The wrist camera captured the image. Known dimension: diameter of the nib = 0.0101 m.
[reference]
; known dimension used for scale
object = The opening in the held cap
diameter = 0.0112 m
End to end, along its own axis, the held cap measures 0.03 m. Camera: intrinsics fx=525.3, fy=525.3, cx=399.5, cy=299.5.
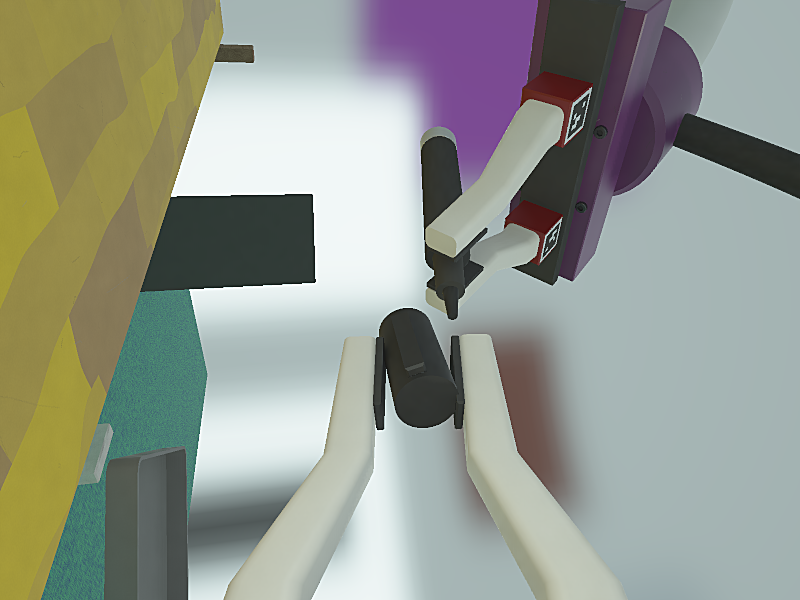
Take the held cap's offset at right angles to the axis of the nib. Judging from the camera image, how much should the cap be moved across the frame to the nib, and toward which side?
13.5 mm toward the right

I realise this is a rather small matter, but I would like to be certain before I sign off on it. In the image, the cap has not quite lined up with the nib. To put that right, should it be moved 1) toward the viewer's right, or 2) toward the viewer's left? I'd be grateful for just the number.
1

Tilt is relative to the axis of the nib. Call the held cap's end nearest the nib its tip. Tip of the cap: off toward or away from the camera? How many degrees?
Away, 18°

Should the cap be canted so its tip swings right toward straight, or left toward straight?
Right

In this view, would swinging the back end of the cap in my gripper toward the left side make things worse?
No

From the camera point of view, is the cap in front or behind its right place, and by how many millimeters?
In front, 10.9 mm

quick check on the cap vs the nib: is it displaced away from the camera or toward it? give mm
toward the camera, 10.9 mm
